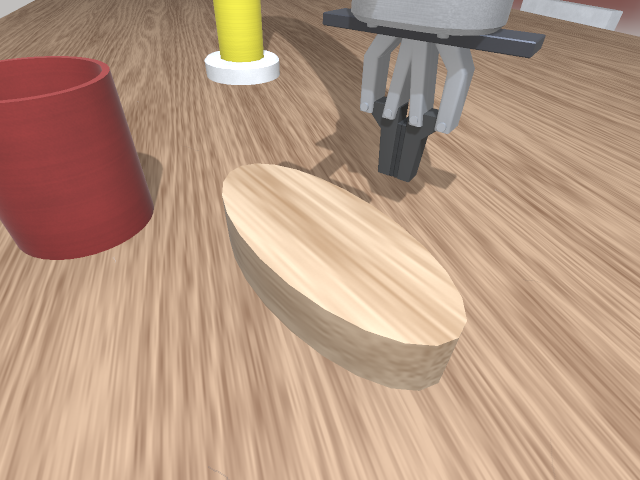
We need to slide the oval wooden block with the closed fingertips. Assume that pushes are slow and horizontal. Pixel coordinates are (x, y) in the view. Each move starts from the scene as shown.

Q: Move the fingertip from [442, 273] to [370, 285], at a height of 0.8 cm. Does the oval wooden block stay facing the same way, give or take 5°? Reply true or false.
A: false

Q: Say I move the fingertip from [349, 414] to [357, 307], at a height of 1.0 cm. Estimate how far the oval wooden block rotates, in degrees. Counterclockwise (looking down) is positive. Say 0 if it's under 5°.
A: 8

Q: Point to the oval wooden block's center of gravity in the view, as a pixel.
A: [320, 253]

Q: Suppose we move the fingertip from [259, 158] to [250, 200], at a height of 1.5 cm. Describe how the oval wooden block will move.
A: It slides, and turns counterclockwise by about 10° (seen from above).

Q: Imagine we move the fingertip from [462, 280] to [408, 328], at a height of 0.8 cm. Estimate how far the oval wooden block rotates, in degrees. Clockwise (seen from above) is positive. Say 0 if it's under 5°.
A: 22

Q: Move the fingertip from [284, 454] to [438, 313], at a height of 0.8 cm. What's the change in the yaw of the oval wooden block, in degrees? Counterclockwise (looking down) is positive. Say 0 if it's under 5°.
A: 32

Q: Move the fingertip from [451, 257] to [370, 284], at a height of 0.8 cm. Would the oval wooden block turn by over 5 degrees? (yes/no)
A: yes

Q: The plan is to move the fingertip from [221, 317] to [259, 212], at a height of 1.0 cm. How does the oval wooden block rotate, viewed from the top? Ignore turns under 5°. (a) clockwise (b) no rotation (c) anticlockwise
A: a
